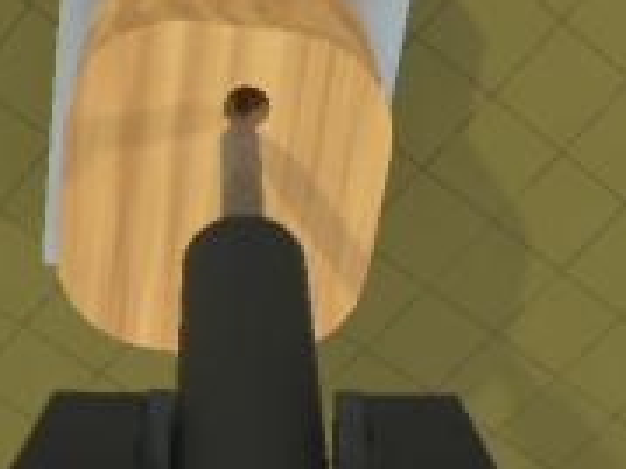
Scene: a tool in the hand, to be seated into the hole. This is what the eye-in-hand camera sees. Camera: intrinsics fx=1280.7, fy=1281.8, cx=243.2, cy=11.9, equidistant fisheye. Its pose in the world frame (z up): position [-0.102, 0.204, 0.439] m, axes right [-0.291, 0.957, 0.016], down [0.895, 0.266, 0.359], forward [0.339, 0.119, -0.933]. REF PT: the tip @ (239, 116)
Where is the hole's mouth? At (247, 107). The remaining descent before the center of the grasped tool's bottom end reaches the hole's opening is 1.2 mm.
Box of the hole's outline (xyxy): [223, 86, 270, 128]
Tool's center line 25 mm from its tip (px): (243, 250)
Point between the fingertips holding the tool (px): (254, 424)
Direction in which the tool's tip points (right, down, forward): [-0.02, -0.36, 0.93]
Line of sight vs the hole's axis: 25°
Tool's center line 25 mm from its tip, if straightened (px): (243, 250)
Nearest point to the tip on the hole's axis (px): (247, 112)
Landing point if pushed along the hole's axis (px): (239, 111)
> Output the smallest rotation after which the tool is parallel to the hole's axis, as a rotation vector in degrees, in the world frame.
[0, 0, 0]
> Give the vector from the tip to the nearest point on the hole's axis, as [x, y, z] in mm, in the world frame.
[-0.6, 0.6, 0.0]
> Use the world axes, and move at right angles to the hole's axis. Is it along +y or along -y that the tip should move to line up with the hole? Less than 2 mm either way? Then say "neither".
neither
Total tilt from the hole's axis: 0°
